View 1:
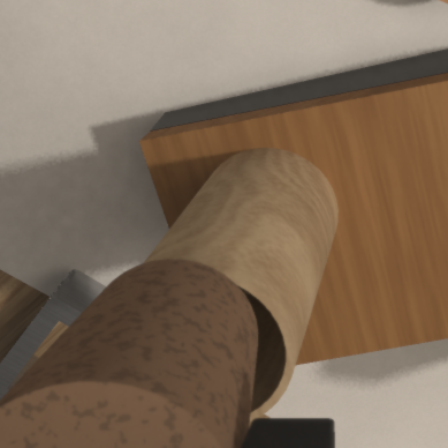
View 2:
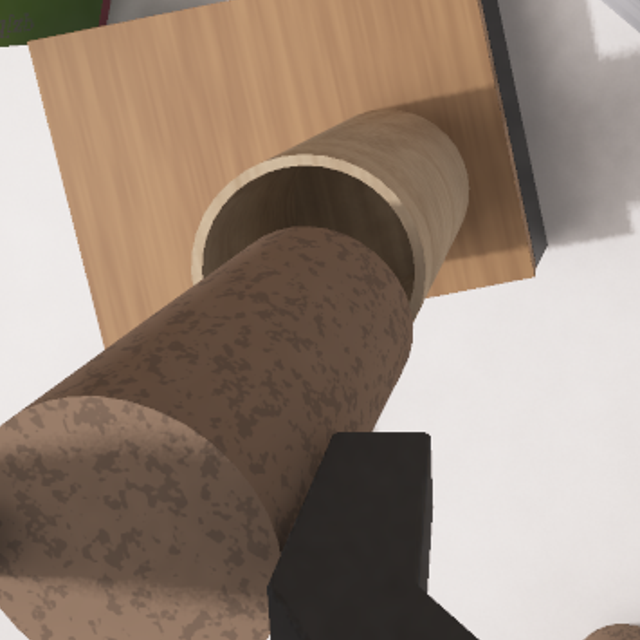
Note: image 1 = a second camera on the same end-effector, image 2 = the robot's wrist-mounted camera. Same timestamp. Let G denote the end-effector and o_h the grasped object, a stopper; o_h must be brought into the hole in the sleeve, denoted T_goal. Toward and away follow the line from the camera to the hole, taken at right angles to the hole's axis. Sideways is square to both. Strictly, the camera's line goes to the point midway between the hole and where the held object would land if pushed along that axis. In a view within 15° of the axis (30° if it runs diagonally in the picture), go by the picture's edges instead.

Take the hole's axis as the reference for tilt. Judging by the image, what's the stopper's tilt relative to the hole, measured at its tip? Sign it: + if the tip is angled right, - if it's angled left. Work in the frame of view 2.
8°

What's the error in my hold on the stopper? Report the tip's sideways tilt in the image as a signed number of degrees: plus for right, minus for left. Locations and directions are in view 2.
8°

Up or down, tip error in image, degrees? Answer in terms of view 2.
Up 8°

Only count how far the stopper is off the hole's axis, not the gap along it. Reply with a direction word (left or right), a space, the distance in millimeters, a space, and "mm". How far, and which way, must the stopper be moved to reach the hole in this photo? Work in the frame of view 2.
left 2.2 mm

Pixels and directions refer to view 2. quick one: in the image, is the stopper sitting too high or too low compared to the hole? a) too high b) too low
b
